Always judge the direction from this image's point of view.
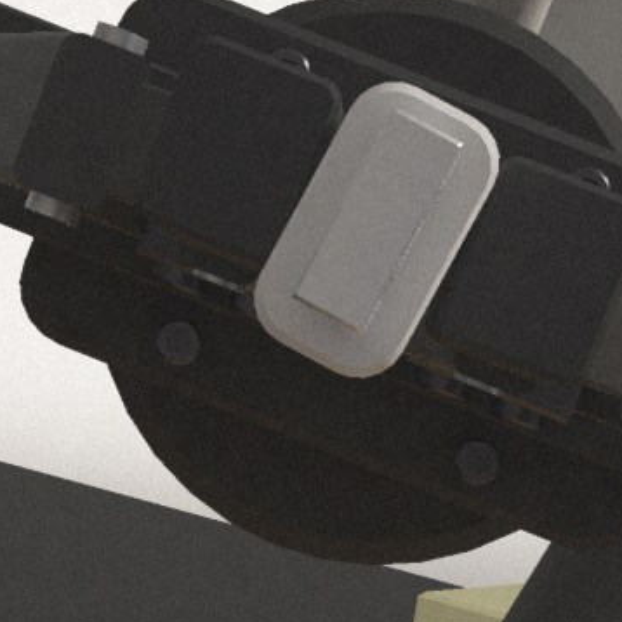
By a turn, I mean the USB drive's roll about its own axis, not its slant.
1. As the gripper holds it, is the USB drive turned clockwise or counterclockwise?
Clockwise
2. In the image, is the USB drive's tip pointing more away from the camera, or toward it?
Toward
